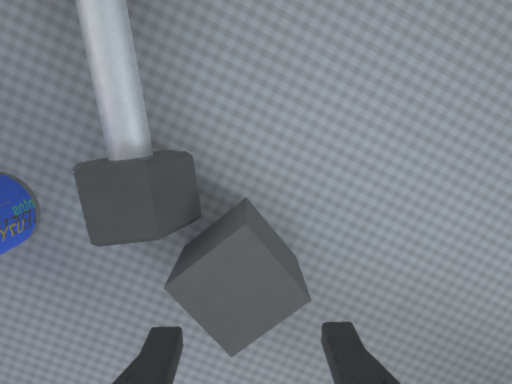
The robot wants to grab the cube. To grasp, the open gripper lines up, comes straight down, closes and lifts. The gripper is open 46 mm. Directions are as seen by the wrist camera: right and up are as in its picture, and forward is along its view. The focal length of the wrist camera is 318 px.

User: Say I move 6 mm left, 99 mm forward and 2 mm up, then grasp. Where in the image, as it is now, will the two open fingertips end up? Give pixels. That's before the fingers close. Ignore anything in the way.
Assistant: (209, 264) and (280, 262)

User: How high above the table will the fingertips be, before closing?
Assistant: 23 mm

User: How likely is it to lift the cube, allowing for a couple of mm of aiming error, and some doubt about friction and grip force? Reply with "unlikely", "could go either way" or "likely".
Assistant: unlikely
